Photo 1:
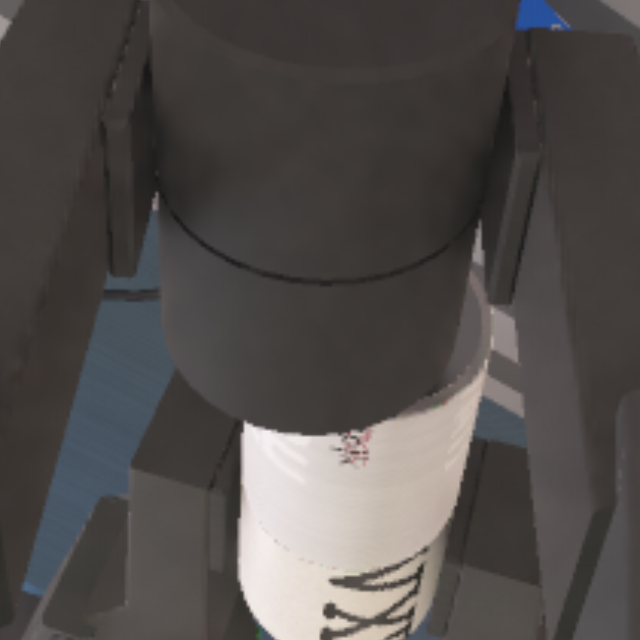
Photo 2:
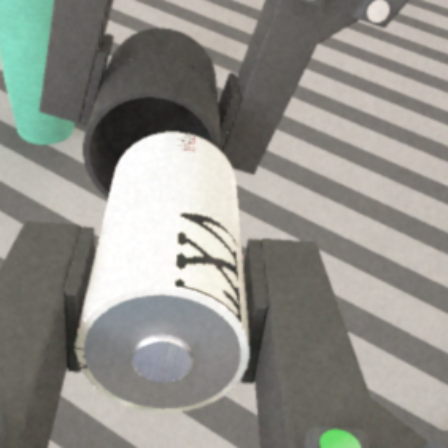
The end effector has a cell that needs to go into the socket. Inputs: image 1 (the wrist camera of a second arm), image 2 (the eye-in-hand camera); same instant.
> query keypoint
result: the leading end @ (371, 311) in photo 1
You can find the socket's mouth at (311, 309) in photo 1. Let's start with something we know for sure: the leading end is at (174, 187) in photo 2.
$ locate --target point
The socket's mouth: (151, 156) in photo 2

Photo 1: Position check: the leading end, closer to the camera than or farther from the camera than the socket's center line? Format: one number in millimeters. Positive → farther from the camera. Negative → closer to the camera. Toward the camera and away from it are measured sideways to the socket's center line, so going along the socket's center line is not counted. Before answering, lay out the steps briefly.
Photo 1: leading end at (371, 311), socket at (311, 309)
Photo 2: leading end at (174, 187), socket at (151, 156)
Let g be the gap along the axis, d the offset away from photo 1's camera, and s the offset to the right in photo 1
s ≈ 6.2 mm
In photo 1 it looks -0.1 mm out along the axis: 0.64 g - 0.77 d + 0.03 s = -0.1
In photo 2 it looks 5.9 mm out along the axis: 0.46 g + 0.88 d + 0.11 s = 5.9
Solving: g = 4.1 mm, d = 3.8 mm
So: 3.8
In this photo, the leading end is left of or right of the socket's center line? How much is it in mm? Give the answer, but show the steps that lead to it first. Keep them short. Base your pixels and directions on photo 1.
Leading end at (371, 311), socket at (311, 309)
Gap along the axis ≈ 4.1 mm
Pushed straight in, it lands at (374, 286)
Its miss has a component of 60.8 px right
Scale that way ≈ 9.82 px/mm
Offset = 60.8 / 9.82 = 6.2 mm
So: right, 6.2 mm
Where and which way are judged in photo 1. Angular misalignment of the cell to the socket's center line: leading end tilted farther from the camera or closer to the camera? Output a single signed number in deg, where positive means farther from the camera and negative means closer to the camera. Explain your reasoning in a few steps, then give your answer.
Leading end at (371, 311)
50 mm back along its center line: (339, 561)
If it were straight, that would be at (341, 561)
The difference has a component of 0.2 px farther from the camera
At about 7.34 px/mm, that's 0.2 / 7.34 = 0.0 mm
Its rear end leans asin(0.0 / 50) = 0° that way
So: 0
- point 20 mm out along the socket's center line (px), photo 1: (302, 426)
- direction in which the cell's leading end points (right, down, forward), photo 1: [0.09, -0.79, -0.61]
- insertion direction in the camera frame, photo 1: [0.08, -0.79, -0.61]
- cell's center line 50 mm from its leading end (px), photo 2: (162, 355)
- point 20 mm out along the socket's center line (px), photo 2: (145, 205)
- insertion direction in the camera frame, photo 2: [0.01, -0.57, 0.82]
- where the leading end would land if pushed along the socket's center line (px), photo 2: (175, 178)
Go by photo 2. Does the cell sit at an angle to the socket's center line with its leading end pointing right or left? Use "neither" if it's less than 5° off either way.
neither
